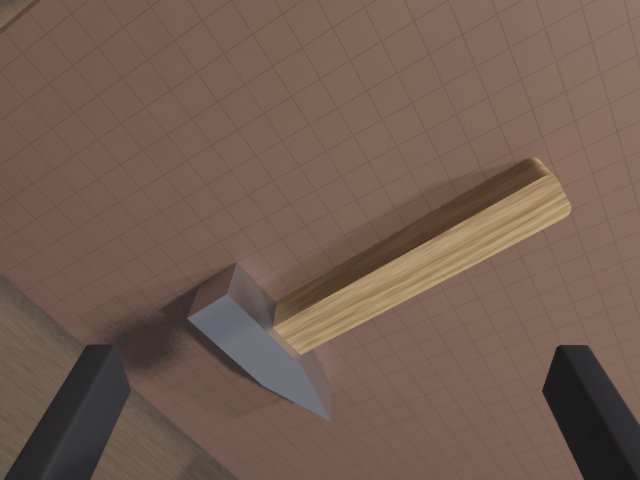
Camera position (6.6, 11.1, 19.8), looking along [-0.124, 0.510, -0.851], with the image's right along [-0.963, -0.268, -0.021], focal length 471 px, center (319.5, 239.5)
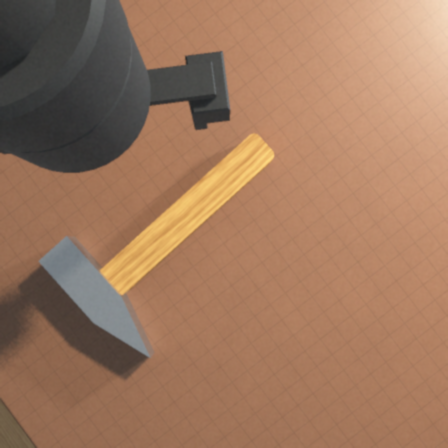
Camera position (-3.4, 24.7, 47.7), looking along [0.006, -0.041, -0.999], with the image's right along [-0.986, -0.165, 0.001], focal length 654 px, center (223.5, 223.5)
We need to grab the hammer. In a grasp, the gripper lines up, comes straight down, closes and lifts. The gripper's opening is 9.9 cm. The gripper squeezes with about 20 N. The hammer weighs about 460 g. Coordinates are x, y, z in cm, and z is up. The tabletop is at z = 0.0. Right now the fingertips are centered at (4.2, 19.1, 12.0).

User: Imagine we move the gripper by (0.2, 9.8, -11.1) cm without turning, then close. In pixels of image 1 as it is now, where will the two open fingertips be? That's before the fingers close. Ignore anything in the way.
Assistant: (186, 335) and (369, 335)

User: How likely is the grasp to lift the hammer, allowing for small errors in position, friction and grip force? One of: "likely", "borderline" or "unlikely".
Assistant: likely

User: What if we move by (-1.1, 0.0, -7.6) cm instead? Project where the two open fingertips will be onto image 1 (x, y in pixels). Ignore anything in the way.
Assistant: (230, 222) and (495, 220)

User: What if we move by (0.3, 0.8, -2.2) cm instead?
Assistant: (140, 327) and (491, 327)

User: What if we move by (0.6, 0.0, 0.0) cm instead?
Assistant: (97, 363) and (524, 364)

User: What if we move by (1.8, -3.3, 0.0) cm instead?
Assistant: (39, 234) and (552, 231)
